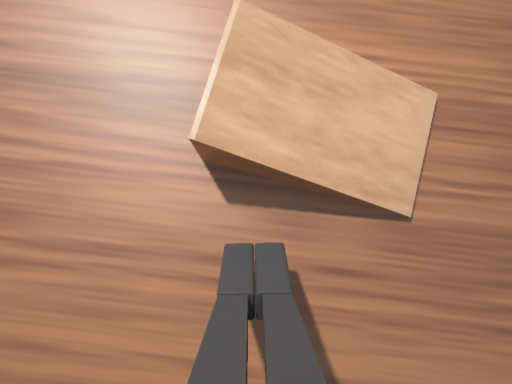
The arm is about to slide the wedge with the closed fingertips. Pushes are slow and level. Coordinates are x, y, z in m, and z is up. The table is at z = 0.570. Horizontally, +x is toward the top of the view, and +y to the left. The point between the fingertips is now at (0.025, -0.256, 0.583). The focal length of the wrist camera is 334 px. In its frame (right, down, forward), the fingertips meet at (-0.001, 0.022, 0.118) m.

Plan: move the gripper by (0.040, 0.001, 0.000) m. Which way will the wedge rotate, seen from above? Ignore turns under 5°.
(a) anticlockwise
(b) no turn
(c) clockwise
c
